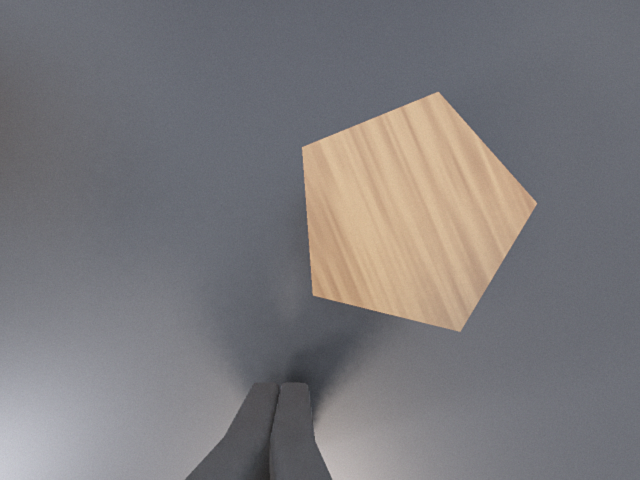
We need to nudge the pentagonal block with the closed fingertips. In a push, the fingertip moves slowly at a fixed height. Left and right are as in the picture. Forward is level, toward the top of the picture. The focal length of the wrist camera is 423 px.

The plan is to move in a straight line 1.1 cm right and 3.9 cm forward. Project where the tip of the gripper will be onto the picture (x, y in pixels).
(326, 250)

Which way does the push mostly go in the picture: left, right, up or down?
up

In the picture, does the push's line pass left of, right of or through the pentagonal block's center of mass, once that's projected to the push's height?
Left of it

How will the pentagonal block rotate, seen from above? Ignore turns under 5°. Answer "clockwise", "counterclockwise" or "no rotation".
clockwise
